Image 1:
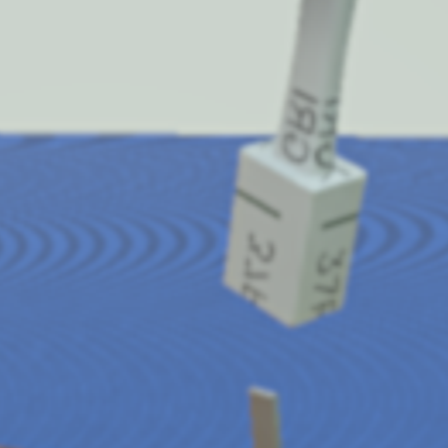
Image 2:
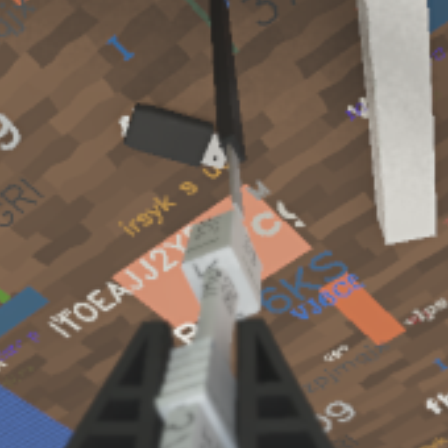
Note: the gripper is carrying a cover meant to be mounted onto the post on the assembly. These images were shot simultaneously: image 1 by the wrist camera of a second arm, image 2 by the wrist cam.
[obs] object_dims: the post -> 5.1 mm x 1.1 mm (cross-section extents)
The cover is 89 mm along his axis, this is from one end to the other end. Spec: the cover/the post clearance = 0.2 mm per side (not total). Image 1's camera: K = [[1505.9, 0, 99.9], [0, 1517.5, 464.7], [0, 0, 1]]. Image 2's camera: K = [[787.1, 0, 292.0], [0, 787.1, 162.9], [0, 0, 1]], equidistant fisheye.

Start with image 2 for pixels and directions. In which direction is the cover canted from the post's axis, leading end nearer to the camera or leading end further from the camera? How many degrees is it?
Further, 18 deg
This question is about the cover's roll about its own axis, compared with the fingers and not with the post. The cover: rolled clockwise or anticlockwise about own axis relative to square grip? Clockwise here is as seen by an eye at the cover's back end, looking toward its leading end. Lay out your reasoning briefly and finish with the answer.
Across its leading end, its midline runs from (204, 254) to (249, 237)
Square in the fingers, that would run from (202, 246) to (251, 245)
So it's rolled about 20° anticlockwise
Answer: Anticlockwise
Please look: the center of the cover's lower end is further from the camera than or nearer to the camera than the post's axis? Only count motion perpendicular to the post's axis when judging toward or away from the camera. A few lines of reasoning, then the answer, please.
Image 2: leading end at (227, 245), post at (238, 211)
Image 1: leading end at (282, 296), post at (263, 392)
Let g be the gap along the axis, d the offset away from image 2's camera, and s the offset to the right in image 2
s ≈ -2.9 mm
In image 2 it looks 6.6 mm out along the axis: 0.61 g + 0.79 d + 0.01 s = 6.6
In image 1 it looks 12.7 mm out along the axis: 0.94 g + 0.3 d - 0.12 s = 12.7
Solving: g = 13.9 mm, d = -2.3 mm
Answer: Nearer
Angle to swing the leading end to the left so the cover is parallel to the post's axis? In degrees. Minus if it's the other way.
5
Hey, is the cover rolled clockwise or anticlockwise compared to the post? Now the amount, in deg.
Anticlockwise, 2 deg
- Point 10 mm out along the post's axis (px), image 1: (257, 322)
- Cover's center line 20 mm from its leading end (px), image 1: (303, 159)
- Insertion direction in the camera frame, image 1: [0.11, 0.93, 0.36]
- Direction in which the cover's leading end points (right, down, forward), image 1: [-0.06, 0.80, 0.60]
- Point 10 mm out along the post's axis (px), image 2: (241, 241)
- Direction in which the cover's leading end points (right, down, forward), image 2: [-0.02, -0.28, 0.96]
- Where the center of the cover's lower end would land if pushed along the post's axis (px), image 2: (223, 205)
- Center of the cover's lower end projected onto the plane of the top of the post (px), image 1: (288, 392)
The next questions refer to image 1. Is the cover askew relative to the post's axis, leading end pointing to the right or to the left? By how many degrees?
Left, 11 deg
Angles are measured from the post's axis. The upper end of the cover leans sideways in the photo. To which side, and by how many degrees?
Right, 11°
